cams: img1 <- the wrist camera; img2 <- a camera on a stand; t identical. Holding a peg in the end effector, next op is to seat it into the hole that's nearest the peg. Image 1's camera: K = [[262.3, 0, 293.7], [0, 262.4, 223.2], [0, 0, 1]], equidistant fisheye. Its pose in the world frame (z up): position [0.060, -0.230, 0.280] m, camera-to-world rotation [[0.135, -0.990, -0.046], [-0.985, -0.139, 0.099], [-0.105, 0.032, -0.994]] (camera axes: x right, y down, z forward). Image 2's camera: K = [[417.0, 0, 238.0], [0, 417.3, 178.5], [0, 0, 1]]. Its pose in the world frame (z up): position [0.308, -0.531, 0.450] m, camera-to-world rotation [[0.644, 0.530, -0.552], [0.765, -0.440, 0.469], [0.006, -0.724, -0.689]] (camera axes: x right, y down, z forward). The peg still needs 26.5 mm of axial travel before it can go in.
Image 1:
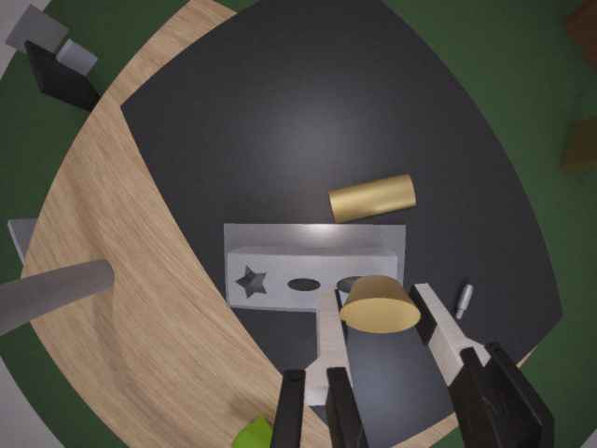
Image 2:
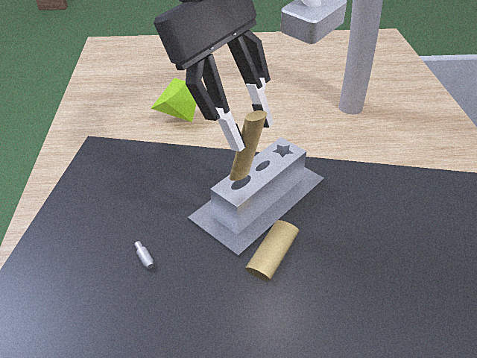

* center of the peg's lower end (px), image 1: [376, 285]
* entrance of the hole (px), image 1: [357, 285]
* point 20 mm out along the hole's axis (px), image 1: [360, 291]
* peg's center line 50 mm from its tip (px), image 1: [378, 298]
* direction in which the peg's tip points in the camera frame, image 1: [0.29, 0.08, 0.95]
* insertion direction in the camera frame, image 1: [0.10, -0.03, 0.99]
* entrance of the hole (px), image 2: [241, 182]
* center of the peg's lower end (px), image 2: [239, 174]
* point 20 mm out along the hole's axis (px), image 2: [241, 171]
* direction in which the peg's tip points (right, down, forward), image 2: [-0.21, 0.75, 0.62]
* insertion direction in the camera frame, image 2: [-0.01, 0.72, 0.69]
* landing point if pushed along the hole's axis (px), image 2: [239, 189]
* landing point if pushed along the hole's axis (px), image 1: [370, 277]
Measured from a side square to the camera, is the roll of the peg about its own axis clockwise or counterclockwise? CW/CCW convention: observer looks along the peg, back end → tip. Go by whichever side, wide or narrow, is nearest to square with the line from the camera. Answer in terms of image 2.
clockwise
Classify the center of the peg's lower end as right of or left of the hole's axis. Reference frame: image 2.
left
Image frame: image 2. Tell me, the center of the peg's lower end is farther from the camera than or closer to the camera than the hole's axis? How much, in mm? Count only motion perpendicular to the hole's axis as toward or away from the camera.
closer, 13.4 mm
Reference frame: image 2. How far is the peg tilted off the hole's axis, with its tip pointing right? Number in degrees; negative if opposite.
-12
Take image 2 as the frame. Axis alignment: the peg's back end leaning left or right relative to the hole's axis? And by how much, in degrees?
right, 12°
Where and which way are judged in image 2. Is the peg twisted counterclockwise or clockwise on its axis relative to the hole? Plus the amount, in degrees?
0°
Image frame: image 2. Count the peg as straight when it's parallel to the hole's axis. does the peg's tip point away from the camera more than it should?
no
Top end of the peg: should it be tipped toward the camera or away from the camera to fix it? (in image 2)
toward
